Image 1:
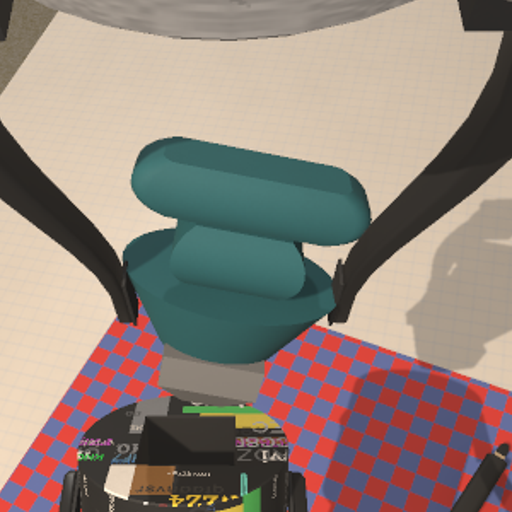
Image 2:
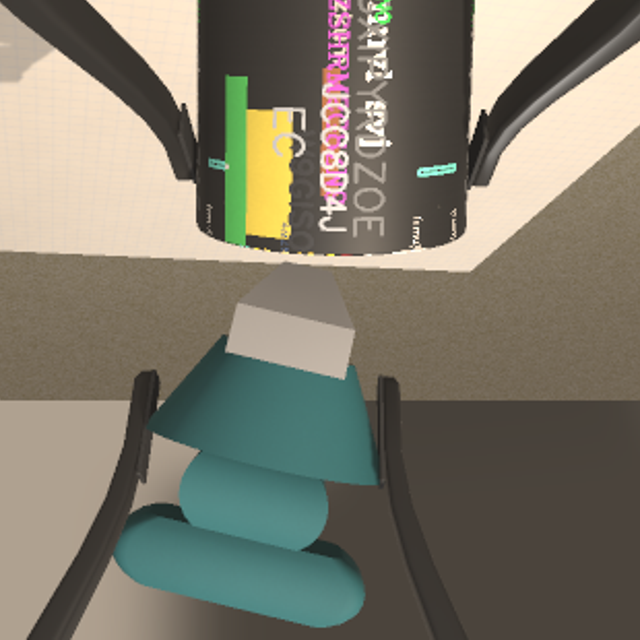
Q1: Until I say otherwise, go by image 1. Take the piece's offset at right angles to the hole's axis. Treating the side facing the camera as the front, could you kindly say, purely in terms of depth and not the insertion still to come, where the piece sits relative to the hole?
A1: Behind it
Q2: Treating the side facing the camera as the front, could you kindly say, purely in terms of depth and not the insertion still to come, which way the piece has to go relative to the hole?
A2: Toward the front
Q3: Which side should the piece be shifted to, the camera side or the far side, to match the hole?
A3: The camera side, 6.5 mm.
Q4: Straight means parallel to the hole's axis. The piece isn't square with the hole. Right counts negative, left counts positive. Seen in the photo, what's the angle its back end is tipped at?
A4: -11°
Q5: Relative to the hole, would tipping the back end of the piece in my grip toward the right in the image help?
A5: No
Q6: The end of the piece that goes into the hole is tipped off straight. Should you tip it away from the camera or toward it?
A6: toward
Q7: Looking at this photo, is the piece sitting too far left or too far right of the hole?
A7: It's sitting too far right.
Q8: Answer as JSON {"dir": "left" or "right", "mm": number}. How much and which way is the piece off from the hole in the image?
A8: {"dir": "right", "mm": 4.6}
